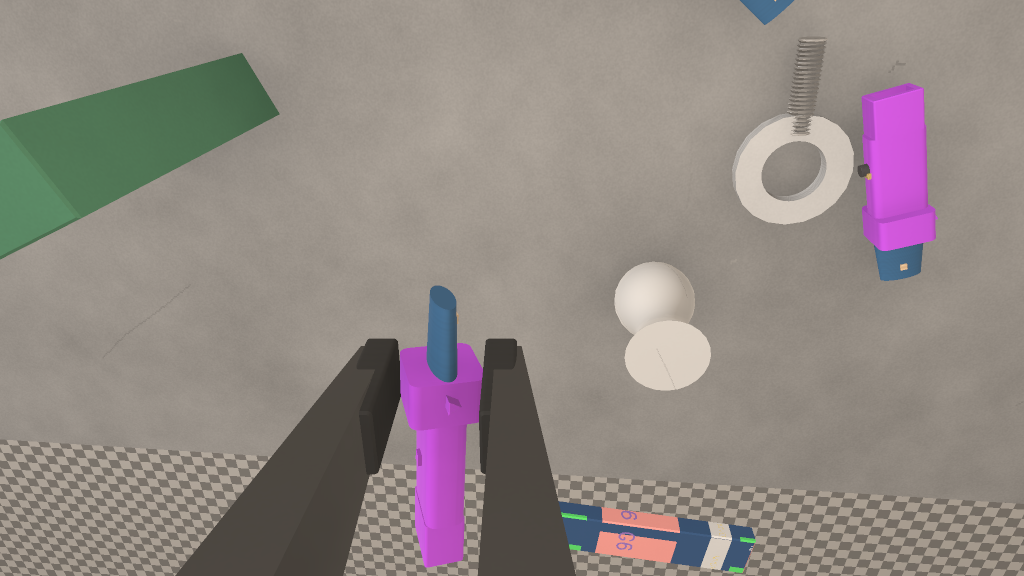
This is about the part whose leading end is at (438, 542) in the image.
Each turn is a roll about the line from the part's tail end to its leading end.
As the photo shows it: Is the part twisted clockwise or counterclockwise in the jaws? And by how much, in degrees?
18° counterclockwise
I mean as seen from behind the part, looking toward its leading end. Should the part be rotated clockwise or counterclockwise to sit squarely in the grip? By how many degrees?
18° clockwise
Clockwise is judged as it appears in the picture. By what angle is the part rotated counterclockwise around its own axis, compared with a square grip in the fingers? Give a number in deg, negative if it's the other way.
18
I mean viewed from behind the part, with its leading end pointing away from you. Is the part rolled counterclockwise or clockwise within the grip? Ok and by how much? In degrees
18° counterclockwise
